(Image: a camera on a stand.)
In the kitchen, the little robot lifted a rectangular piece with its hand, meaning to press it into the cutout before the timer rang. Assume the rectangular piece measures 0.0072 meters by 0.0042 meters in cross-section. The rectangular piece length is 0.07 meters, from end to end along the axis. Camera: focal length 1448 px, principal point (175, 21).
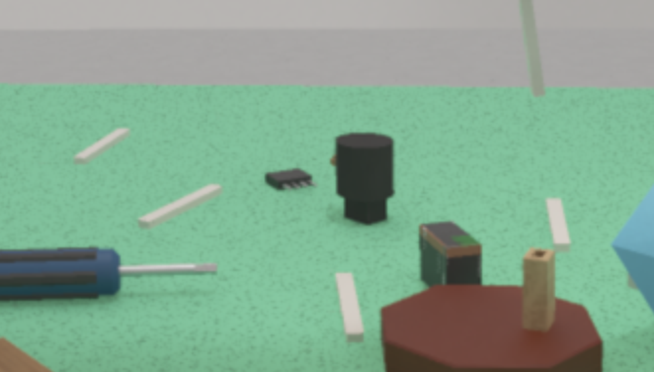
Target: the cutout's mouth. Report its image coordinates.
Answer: (538, 253)

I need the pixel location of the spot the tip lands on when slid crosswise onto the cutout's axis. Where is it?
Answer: (539, 96)

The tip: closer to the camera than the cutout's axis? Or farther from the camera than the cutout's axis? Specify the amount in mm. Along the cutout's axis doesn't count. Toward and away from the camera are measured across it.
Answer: Can't tell exactly from this view: somewhere between 3 mm closer and 7 mm farther. I'd look again from closer, or from another side.

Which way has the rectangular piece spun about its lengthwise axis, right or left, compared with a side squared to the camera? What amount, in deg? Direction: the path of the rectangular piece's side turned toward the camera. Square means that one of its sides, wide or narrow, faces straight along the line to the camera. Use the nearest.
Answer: Unclear from this view: somewhere between 0° and 48° right. I'd look again from closer, or from another side.

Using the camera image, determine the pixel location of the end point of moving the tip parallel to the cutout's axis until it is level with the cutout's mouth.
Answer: (537, 250)

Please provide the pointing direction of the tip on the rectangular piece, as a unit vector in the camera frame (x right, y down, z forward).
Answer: [0.18, 0.97, 0.18]

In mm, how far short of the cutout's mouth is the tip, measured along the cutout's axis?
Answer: 63 mm

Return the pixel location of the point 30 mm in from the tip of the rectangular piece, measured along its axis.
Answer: (527, 18)

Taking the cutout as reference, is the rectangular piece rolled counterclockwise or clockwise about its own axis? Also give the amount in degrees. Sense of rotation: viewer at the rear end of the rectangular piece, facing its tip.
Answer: Unclear from this view: somewhere between 14° counterclockwise and 61° counterclockwise. I'd look again from closer, or from another side.

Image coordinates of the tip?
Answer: (538, 94)
